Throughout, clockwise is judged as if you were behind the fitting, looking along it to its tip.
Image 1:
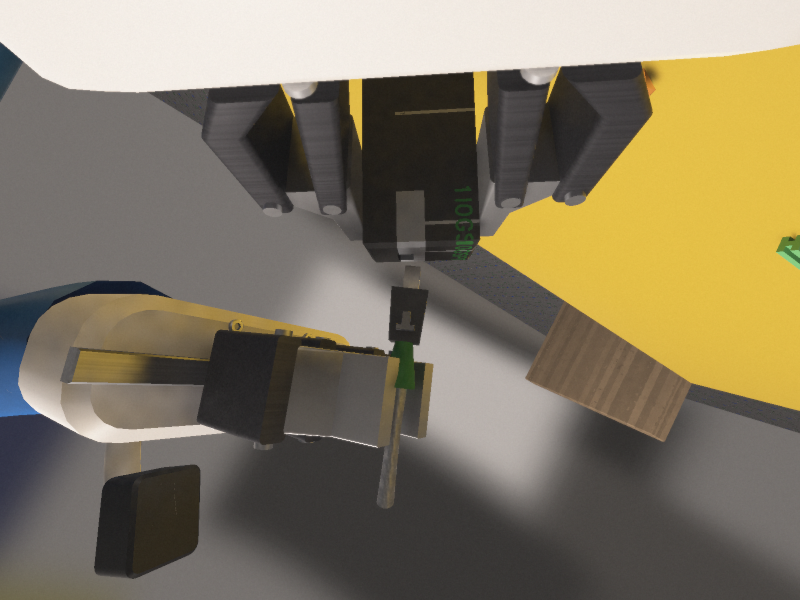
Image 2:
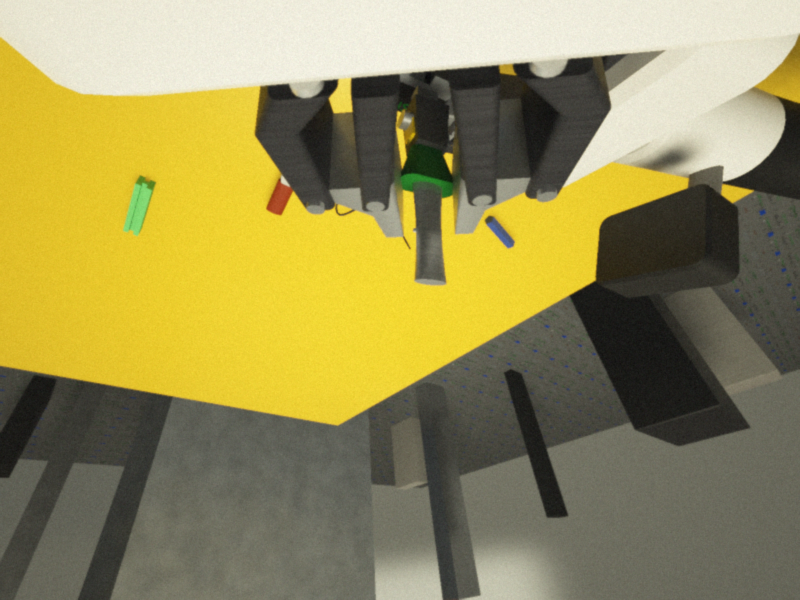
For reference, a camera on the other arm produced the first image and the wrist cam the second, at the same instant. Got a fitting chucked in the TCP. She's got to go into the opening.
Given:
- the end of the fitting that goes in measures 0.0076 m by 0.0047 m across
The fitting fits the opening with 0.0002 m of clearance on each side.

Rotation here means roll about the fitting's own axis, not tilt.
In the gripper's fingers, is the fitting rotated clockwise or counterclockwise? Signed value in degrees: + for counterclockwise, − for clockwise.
-28
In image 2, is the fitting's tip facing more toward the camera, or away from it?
Away
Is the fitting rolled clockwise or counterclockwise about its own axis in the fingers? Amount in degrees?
Clockwise, 28°
